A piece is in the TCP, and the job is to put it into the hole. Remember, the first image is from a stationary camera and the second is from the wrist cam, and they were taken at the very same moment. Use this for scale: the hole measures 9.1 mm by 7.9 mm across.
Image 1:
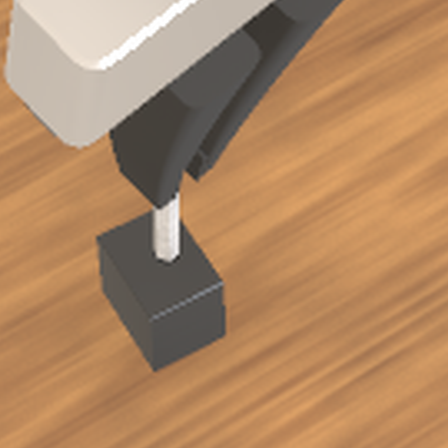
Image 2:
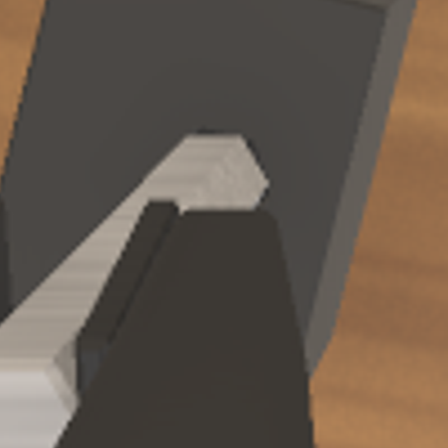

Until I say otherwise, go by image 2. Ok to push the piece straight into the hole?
No. Turn the piece 14 degrees clockwise, as seen from its back end. Then guide it straight in.
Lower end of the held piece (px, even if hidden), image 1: (167, 251)
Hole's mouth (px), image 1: (167, 252)
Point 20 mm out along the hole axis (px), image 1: (165, 216)
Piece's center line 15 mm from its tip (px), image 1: (166, 224)
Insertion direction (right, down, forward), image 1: [0.03, 0.61, 0.79]
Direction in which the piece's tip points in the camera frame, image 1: [0.01, 0.61, 0.79]
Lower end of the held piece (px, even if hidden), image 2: (215, 181)
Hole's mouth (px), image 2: (213, 183)
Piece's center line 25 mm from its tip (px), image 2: (151, 260)
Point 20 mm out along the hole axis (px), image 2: (158, 239)
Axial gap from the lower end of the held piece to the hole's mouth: 0.2 mm
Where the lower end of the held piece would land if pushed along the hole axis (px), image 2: (215, 181)
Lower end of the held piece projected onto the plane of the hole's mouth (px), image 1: (167, 251)
